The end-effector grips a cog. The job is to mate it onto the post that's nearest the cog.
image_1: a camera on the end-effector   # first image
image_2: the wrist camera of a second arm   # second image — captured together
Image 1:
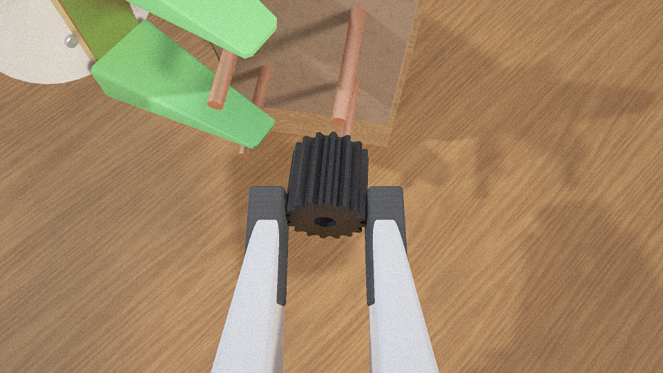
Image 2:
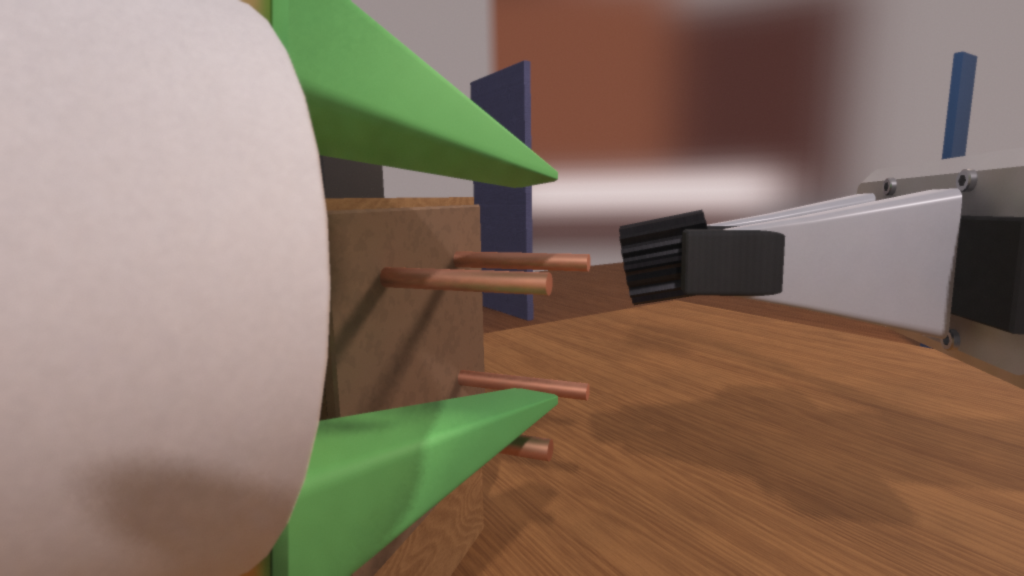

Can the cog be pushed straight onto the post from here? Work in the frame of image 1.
No. Swing the cog's rear end 4° left and 12° away from the camera, pivoting on its leading end. Move the cog 0.8 mm right and 0.5 mm toward the camera. Then slide it straight on.
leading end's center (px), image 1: [330, 155]
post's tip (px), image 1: [339, 122]
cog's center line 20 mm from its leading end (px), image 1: [325, 214]
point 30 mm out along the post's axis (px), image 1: [323, 214]
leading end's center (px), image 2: [627, 265]
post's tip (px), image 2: [588, 262]
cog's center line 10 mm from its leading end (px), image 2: [663, 259]
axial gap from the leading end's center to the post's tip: 11.2 mm
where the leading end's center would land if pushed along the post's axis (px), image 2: [588, 264]
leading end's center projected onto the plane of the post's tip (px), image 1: [336, 122]
